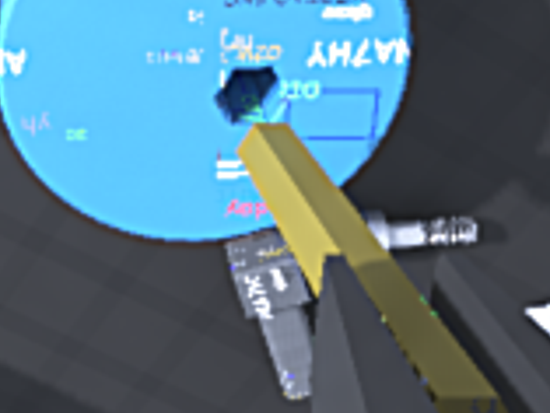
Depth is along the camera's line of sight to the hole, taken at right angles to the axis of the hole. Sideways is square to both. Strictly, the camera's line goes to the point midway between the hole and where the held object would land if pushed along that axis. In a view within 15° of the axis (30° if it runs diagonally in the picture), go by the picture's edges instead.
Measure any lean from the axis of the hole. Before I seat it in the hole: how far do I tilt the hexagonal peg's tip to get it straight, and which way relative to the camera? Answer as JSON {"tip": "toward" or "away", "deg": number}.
{"tip": "toward", "deg": 10}
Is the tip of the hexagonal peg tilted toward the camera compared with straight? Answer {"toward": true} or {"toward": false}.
{"toward": false}
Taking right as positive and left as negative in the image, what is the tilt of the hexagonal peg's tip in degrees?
-5°
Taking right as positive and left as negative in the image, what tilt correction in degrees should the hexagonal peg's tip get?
5°
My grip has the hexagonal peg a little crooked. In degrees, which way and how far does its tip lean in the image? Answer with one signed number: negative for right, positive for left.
5°
